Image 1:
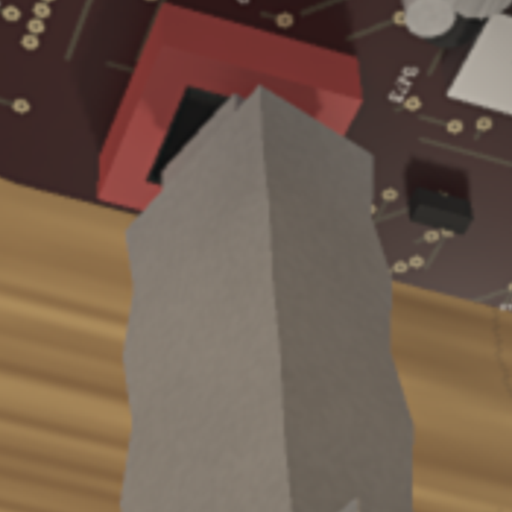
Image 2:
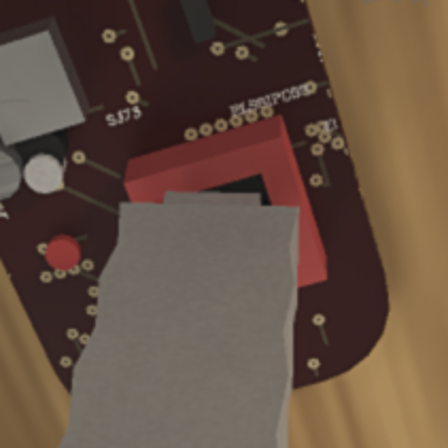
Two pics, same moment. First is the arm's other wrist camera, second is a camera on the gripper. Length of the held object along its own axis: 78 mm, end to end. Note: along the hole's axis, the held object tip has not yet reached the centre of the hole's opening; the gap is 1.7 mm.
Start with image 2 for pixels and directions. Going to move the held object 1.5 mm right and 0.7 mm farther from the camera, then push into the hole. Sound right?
Not yet. Tilt the held object's back end 2.5° right, pivoting on its tip. Twist it 17.5° counterclockwise, as seen from its back end. Then make that move, and push it straight in.
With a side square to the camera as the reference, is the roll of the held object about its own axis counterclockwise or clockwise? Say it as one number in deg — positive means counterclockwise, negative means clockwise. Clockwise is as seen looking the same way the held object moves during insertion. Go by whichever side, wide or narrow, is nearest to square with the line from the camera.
+9.3
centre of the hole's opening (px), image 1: (227, 151)
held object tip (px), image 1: (245, 157)
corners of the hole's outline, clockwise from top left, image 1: (189, 89), (305, 121), (262, 208), (150, 179)
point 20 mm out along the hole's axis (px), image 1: (231, 305)
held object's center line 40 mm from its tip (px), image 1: (265, 486)
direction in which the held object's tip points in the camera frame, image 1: [-0.03, -0.65, 0.76]
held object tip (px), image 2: (214, 232)
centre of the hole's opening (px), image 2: (227, 232)
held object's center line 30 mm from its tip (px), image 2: (190, 381)
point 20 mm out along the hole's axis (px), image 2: (223, 321)
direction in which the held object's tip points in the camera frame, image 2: [0.05, -0.63, 0.77]
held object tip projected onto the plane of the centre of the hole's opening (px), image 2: (214, 225)
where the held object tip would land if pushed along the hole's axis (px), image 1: (244, 145)
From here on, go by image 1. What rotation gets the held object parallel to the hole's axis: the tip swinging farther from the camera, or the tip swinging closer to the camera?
closer
